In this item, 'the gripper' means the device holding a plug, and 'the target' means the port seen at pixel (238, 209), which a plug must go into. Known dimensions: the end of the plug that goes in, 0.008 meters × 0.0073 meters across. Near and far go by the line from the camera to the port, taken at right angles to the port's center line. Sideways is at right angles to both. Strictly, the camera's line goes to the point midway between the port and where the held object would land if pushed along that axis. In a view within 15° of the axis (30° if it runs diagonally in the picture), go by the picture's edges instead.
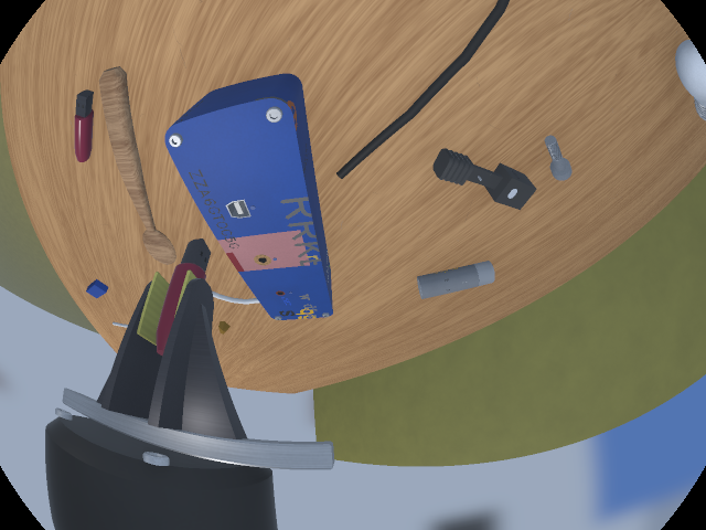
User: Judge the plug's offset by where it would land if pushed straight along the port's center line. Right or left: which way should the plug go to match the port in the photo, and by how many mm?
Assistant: Right, 10 mm
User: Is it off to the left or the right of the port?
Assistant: left
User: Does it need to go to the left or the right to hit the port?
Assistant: right
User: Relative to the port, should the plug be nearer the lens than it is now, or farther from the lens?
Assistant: Nearer
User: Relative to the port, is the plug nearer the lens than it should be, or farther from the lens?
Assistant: Farther
